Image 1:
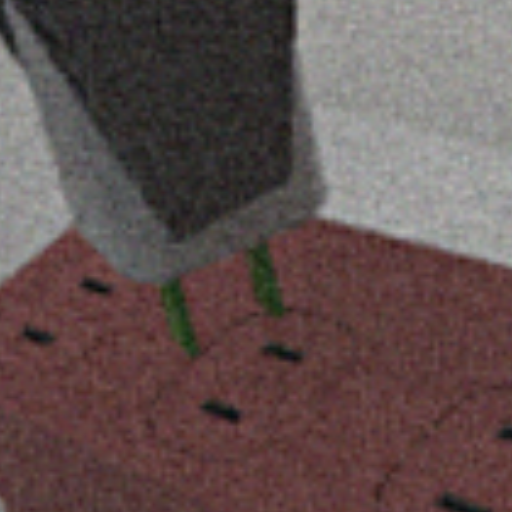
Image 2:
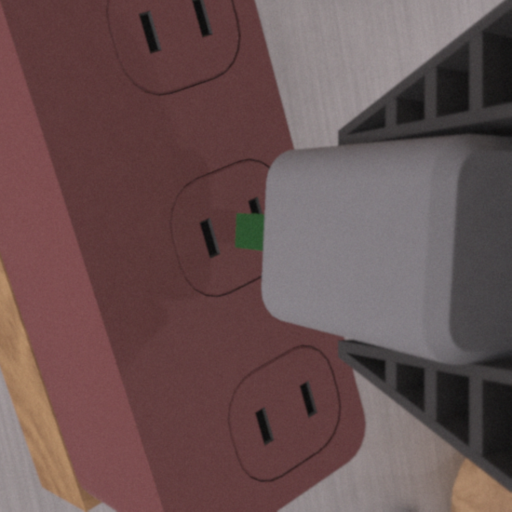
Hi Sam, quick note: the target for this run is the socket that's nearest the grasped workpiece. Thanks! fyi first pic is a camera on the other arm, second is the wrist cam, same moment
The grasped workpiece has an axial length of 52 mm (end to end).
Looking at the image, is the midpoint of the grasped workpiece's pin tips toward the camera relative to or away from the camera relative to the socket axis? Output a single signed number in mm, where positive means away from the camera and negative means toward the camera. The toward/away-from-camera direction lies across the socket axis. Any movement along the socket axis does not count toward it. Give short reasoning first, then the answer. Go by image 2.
Image 2: leading end at (267, 230), socket at (234, 227)
Image 1: leading end at (229, 329), socket at (252, 380)
Let g be the gap along the axis, d the offset away from image 2's camera, and s the offset downward in image 2
s ≈ 0.7 mm
In image 2 it looks 5.9 mm out along the axis: 0.65 g + 0.76 d = 5.9
In image 1 it looks 7.5 mm out along the axis: 0.79 g - 0.15 d + 0.59 s = 7.5
Solving: g = 9.0 mm, d = 0.1 mm
Answer: 0.1
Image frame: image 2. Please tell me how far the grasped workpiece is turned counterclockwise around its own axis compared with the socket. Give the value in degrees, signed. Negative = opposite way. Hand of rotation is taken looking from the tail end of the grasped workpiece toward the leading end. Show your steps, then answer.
Across its leading end, its midline runs from (266, 247) to (268, 213)
Matched to the socket, that would run from (271, 246) to (263, 214)
So it's rolled about 20° clockwise
Answer: -20
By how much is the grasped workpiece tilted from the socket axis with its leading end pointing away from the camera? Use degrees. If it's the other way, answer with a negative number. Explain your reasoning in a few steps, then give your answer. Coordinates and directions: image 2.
If it were straight, the grasped workpiece would be seen about 43° from end-on
It's seen about 36° from end-on
Its tail end leans 43 - 36 = 7° toward the camera, so its leading end points away from the camera
Answer: 7
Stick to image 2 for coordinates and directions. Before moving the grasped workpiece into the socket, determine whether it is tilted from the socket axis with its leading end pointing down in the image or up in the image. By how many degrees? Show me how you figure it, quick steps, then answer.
Leading end at (267, 230)
30 mm back along its center line: (391, 240)
If it were straight, that would be at (410, 229)
The difference has a component of 10.8 px down in the image
At about 6.73 px/mm, that's 10.8 / 6.73 = 1.6 mm
Its tail end leans asin(1.6 / 30) = 3° that way, so its leading end points up in the image
Answer: up, 3°
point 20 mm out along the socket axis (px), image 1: (207, 266)
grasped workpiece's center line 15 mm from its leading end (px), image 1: (204, 232)
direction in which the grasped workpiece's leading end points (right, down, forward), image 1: [0.20, 0.85, 0.50]
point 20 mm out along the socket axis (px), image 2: (312, 226)
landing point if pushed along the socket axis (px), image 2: (235, 230)
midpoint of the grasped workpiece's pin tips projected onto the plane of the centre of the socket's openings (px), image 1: (249, 379)
